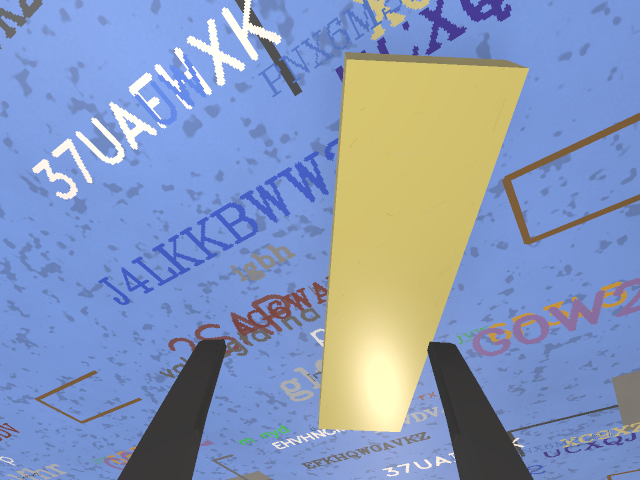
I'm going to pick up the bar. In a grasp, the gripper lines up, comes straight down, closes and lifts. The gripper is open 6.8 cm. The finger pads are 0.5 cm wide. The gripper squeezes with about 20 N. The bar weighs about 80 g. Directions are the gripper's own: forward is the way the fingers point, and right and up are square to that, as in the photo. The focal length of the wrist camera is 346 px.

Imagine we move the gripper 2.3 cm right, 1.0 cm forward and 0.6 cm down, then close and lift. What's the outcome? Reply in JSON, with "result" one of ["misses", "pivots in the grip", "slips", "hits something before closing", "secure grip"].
{"result": "misses"}
